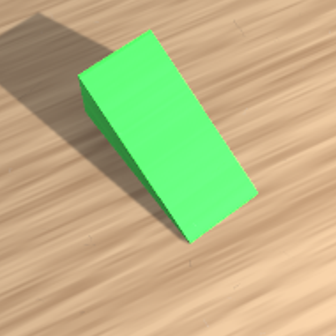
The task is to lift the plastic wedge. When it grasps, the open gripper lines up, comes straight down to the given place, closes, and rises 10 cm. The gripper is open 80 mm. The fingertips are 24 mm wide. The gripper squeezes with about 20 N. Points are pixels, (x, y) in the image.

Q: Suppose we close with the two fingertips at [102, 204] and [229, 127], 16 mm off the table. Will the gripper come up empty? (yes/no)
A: no
